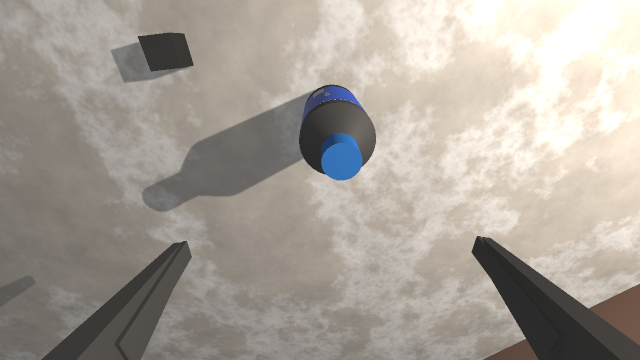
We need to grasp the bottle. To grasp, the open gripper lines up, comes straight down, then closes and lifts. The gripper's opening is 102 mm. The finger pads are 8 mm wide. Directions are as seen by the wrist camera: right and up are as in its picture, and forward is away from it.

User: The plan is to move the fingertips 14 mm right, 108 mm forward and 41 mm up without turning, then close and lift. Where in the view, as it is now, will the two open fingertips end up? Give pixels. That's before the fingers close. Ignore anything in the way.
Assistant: (277, 158) and (408, 156)

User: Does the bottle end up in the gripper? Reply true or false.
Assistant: true
